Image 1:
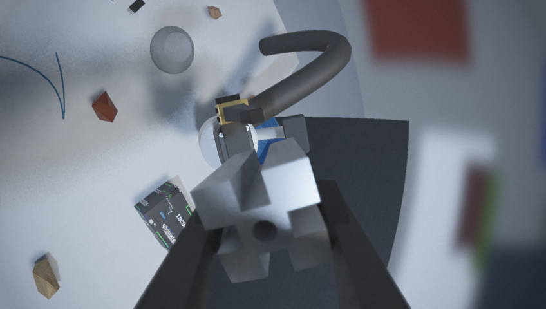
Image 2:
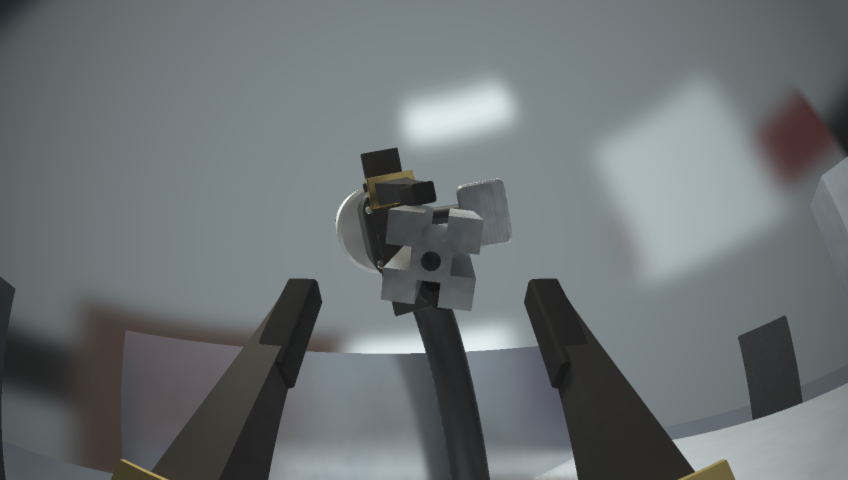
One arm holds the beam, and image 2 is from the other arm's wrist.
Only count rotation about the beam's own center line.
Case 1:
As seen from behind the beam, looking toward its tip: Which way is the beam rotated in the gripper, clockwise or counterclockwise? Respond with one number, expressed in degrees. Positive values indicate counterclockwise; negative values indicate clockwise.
17

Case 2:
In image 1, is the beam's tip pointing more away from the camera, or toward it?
away

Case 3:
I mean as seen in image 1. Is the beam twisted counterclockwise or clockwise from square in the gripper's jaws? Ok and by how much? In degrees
counterclockwise, 17°

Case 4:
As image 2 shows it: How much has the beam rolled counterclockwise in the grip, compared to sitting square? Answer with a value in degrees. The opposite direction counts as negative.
-17

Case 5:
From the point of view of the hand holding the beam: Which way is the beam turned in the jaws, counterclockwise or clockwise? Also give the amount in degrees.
counterclockwise, 17°

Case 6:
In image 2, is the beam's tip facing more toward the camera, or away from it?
toward
